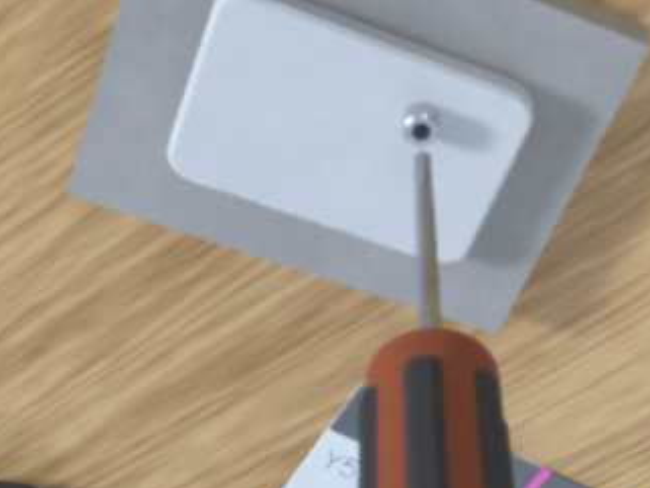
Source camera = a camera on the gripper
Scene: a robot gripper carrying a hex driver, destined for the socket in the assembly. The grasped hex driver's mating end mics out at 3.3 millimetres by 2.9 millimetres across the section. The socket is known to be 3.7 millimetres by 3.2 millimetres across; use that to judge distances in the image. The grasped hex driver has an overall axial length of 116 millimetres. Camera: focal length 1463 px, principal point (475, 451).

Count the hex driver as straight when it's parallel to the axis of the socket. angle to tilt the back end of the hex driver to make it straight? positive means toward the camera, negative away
+2°
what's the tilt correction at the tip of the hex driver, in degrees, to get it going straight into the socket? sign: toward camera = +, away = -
-2°
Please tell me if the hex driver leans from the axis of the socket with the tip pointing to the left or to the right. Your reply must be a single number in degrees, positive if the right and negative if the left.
-1
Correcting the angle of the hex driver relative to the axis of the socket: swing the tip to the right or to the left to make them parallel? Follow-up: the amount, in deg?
right, 1°
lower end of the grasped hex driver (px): (422, 158)
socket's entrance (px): (421, 131)
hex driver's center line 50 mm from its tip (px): (431, 344)
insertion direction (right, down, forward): [-0.04, -0.65, 0.76]
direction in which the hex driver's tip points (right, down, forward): [-0.05, -0.67, 0.74]
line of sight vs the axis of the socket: 28°
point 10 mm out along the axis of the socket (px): (422, 161)
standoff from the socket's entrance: 9 mm
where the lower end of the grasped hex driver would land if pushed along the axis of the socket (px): (421, 131)
